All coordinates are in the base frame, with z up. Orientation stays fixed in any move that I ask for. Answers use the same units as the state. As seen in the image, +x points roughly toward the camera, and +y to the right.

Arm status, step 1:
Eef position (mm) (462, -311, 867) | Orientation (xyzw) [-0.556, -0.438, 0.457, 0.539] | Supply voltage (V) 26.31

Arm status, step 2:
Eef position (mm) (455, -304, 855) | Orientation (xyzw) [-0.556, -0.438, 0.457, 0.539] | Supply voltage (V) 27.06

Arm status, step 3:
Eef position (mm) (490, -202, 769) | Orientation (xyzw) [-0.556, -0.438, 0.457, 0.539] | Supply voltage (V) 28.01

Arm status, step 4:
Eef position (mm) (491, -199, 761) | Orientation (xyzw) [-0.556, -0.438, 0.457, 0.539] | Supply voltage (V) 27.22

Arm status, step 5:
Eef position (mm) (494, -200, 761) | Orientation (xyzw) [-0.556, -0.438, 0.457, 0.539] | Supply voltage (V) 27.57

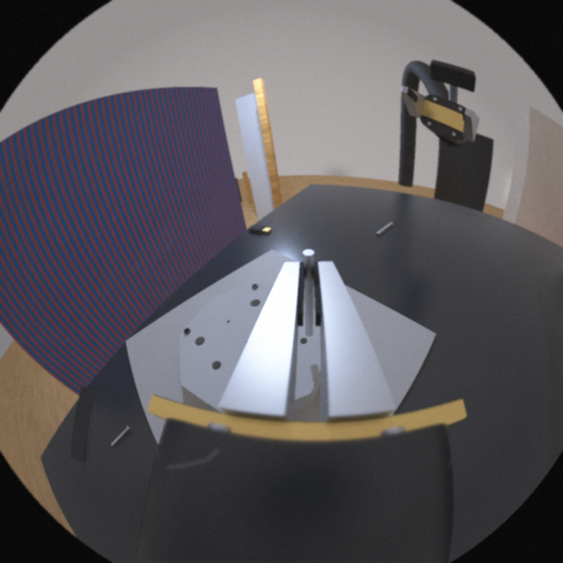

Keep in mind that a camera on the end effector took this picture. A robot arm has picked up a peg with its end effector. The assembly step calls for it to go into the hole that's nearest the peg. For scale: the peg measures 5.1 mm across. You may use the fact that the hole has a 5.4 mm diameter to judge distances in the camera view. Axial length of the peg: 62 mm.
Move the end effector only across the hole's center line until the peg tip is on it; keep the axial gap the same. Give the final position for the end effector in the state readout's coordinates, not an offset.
(490, -204, 761)
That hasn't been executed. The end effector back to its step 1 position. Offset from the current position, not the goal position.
(-32, -111, 106)
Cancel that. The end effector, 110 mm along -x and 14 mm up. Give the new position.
(384, -200, 775)
